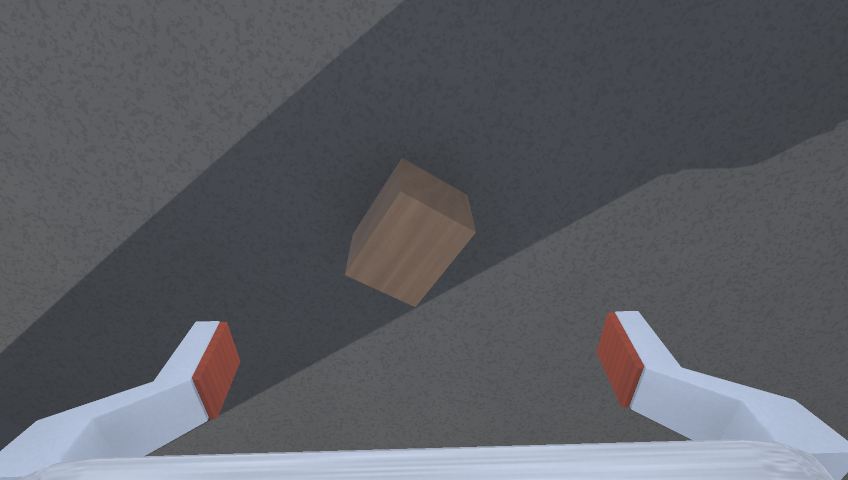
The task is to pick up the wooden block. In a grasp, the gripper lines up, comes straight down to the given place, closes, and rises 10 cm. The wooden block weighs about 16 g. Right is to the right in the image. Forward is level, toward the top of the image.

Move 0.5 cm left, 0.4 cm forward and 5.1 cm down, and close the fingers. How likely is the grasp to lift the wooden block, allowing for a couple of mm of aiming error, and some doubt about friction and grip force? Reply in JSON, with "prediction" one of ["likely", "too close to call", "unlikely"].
{"prediction": "likely"}

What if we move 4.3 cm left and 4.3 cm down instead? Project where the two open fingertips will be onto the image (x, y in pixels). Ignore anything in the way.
(149, 252) and (435, 246)

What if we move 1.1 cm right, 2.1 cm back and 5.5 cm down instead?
(319, 277) and (569, 271)

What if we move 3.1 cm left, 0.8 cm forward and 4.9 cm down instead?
(183, 222) and (468, 216)

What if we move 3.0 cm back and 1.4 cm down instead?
(268, 375) and (567, 368)
